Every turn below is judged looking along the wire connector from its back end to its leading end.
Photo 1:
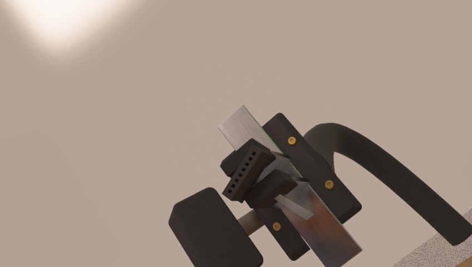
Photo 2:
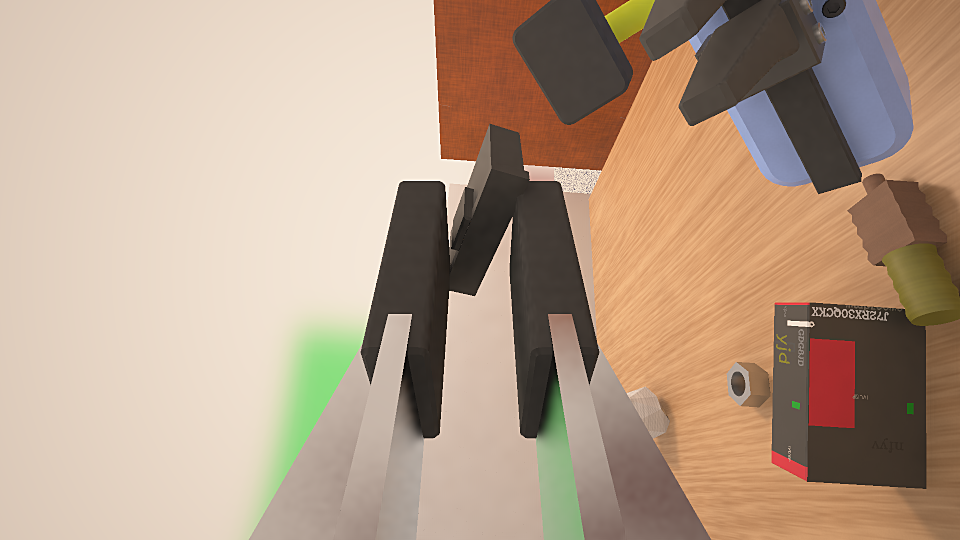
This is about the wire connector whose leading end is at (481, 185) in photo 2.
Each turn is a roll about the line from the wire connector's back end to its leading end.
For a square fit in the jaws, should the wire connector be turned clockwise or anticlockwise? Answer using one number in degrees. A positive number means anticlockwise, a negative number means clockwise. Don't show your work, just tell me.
18

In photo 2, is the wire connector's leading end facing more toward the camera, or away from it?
away

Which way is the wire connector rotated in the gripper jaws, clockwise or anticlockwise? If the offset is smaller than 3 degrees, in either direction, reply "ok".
clockwise

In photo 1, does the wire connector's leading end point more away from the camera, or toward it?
toward
